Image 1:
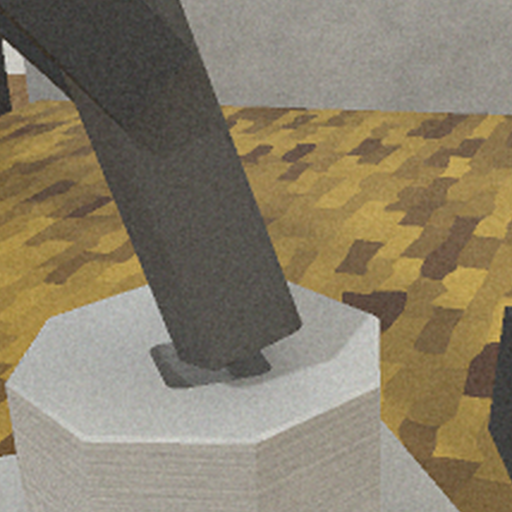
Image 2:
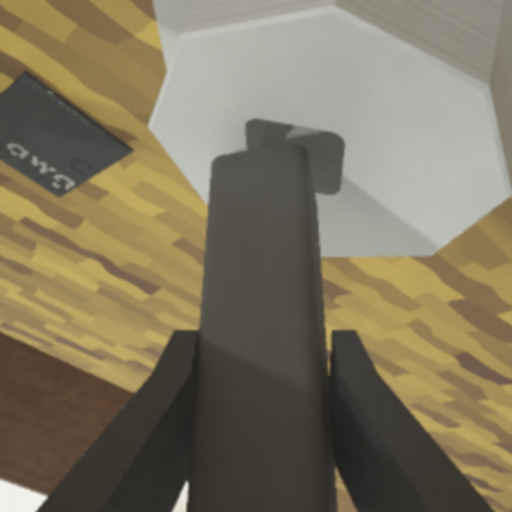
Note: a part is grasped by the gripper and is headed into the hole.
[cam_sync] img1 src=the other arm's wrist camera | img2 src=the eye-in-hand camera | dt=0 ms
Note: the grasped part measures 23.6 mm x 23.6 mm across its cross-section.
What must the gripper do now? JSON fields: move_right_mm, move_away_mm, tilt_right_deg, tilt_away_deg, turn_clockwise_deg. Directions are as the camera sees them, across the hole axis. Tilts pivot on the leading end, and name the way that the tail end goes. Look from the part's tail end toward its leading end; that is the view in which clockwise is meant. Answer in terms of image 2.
{"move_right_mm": 4.7, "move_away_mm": -7.1, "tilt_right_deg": -11, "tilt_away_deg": 17, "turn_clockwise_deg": 11}
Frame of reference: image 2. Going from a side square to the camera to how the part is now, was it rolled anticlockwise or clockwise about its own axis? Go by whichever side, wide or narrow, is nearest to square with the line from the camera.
Anticlockwise
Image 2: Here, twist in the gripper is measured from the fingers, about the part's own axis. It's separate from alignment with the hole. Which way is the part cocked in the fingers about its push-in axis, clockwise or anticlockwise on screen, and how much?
anticlockwise, 11°
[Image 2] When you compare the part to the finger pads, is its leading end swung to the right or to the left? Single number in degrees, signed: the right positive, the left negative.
0
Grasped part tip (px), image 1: [240, 344]
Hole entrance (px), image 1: [208, 358]
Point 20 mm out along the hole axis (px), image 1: [202, 277]
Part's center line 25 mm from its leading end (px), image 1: [199, 239]
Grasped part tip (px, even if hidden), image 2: [265, 186]
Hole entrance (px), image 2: [294, 158]
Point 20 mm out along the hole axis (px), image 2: [274, 226]
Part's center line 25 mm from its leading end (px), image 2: [265, 257]
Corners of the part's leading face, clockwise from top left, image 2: [210, 157], [303, 142], [316, 213], [231, 225]
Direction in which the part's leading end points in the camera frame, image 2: [0.00, -0.78, 0.63]
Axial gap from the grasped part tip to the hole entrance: 5.2 mm
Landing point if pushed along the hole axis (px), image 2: [270, 169]
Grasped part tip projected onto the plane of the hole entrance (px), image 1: [241, 365]
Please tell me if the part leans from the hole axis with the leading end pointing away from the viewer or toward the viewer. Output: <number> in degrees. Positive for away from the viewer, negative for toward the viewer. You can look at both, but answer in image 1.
-11
